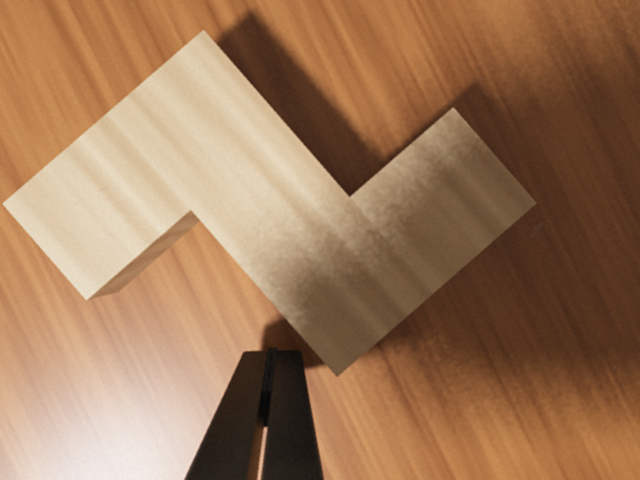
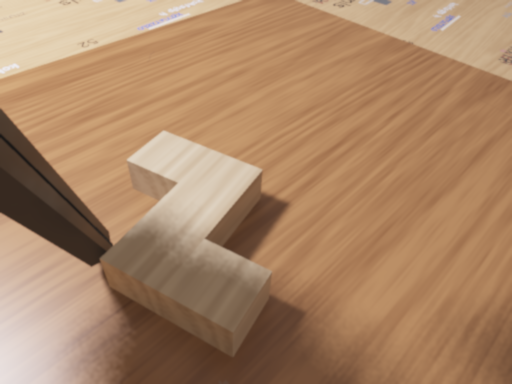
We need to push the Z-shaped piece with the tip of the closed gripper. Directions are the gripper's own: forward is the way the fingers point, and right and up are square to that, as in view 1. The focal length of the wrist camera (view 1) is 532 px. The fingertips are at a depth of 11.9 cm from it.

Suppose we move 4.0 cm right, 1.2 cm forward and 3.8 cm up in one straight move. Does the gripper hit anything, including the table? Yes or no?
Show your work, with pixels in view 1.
Path of the gripper's tip: [273, 364] to [452, 182]
Height above the table: 0.5 cm to 0.6 cm
After 0.4 cm, a finger hits the Z-shaped piece at [313, 337].
Answer: Yes
